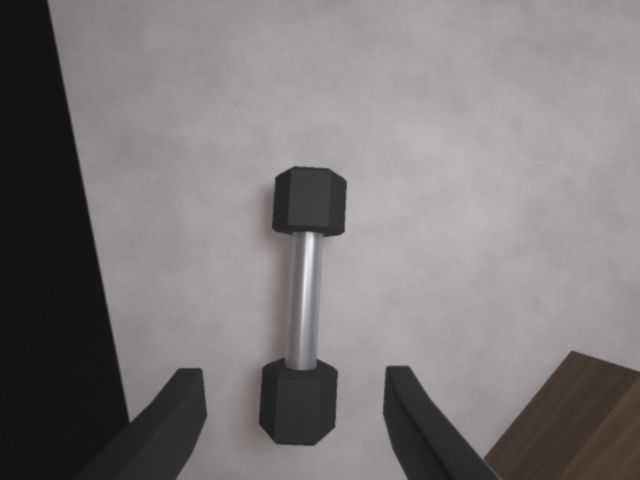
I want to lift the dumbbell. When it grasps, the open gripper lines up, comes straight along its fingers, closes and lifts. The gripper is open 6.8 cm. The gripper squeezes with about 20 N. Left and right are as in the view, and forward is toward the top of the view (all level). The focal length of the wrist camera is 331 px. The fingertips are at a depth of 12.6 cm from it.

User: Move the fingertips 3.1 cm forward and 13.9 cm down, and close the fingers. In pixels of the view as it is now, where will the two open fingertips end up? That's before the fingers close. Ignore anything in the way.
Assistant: (262, 289) and (346, 288)

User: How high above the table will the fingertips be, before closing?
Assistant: 1.2 cm

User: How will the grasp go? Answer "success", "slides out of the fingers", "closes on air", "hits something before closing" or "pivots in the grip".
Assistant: success
